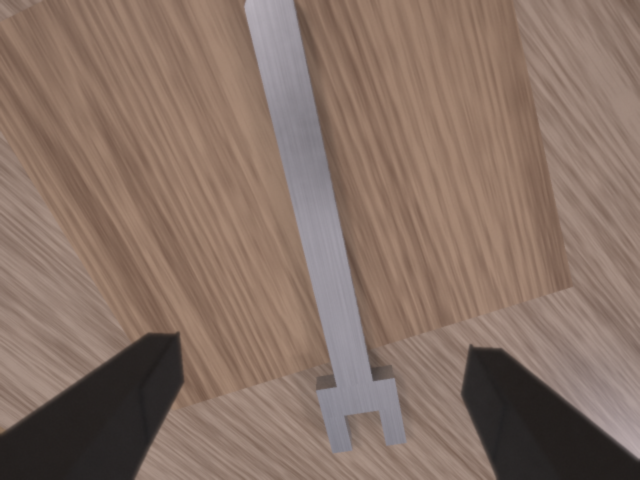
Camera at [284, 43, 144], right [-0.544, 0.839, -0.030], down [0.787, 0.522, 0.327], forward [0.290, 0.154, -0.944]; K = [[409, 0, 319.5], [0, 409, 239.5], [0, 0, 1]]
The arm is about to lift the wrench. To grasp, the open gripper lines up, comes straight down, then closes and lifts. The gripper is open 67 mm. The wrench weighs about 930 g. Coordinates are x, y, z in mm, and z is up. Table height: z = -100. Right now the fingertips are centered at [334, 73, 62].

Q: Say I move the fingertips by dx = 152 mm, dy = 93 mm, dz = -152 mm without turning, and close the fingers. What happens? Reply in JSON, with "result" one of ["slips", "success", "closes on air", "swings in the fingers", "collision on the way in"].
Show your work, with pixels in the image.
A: Open fingertips: [274, 439] and [366, 443]
Their height above the table: 10 mm
Way in: clear.
The fingers overlap it by 4 mm from their tips.
Width at the pads: 16 mm
Once gripped, the pads press on it about 5° from head-on.
Weight: about 930 g
Center of mass: [331, 277], 131 mm horizontally from the middle of where it's gripped
That's more twist than the pads can resist.
Answer: {"result": "swings in the fingers"}
